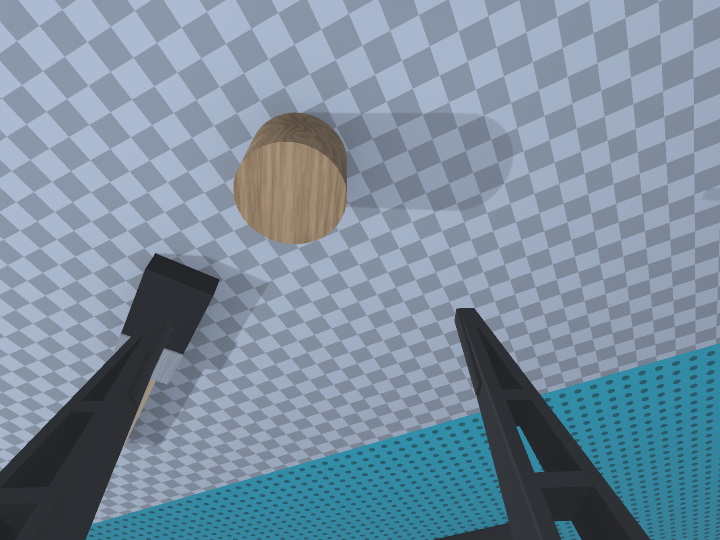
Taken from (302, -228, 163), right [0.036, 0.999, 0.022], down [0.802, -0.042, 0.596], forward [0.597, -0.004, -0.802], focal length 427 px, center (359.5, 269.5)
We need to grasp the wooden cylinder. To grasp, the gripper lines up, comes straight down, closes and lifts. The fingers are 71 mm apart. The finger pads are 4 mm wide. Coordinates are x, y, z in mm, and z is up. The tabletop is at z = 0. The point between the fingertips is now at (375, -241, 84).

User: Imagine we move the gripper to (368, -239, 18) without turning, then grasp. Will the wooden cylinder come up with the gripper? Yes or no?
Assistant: Yes

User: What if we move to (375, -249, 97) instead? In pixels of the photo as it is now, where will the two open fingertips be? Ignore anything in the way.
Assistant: (115, 363) and (430, 354)

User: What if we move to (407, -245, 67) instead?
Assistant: (205, 360) and (422, 354)

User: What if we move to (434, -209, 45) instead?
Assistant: (326, 360) and (501, 355)

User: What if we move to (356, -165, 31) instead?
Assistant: (442, 157) and (661, 152)

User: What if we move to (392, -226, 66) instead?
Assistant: (257, 320) and (488, 314)

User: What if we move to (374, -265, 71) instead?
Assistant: (98, 291) and (359, 284)

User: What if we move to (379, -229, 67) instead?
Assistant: (235, 290) and (482, 284)
